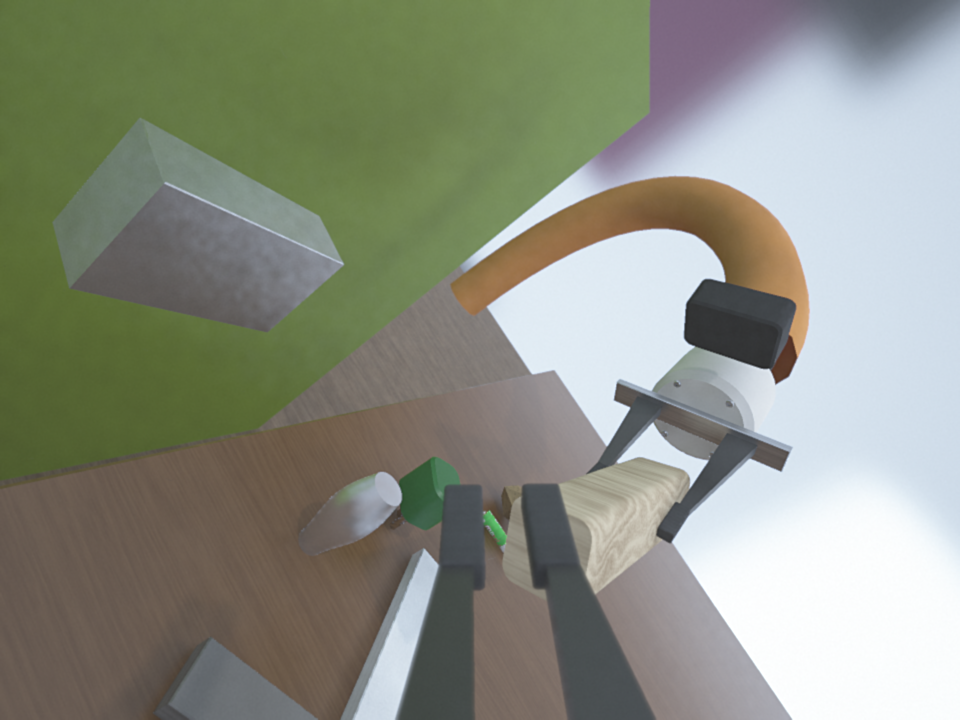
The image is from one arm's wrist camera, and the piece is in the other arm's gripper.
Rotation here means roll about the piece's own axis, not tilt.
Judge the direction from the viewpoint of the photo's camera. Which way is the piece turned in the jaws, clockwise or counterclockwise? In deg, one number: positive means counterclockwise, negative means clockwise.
9.8

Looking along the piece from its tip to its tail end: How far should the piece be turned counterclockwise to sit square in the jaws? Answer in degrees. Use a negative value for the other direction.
-9.8

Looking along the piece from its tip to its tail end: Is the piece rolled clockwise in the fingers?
no
